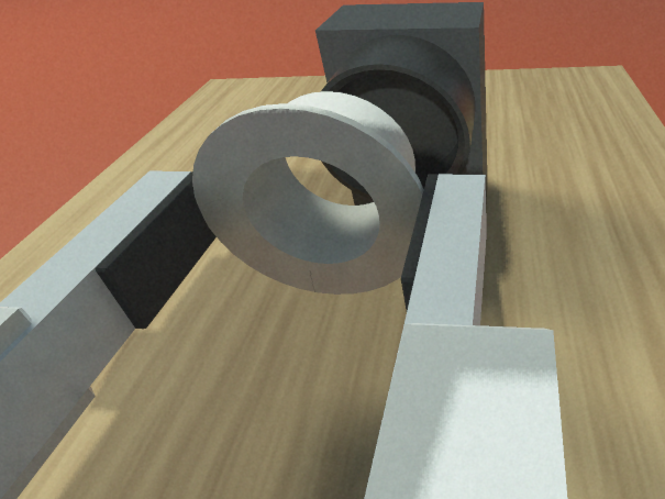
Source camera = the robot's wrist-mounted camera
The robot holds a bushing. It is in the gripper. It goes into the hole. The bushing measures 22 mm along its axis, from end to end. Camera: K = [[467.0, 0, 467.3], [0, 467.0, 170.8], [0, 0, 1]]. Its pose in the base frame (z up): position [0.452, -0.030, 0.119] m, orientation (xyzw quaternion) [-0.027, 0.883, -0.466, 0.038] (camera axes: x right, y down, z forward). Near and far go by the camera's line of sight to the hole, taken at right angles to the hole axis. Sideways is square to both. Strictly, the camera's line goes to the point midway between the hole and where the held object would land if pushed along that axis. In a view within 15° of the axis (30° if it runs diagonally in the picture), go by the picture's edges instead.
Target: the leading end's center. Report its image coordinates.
x=342, y=159

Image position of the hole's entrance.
x=389, y=141

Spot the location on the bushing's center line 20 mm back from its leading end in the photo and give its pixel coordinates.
x=314, y=209

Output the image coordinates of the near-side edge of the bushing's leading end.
x=368, y=101

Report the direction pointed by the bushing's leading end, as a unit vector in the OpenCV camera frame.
[0.08, -0.56, 0.82]

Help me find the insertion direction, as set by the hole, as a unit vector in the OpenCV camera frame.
[0.08, -0.56, 0.82]

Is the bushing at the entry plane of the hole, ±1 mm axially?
no

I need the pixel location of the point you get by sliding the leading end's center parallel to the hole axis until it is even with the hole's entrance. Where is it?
x=358, y=129

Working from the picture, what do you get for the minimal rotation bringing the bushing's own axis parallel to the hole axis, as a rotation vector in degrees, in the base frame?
[0, 0, 0]

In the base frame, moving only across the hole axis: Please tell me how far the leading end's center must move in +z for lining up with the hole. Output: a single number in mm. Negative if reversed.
-3.6

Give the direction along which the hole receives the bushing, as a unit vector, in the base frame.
[0.00, -1.00, 0.00]

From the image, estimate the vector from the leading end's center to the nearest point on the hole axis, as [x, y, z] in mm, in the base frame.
[-8.5, 0.0, -3.6]

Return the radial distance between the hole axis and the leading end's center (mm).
9.3 mm
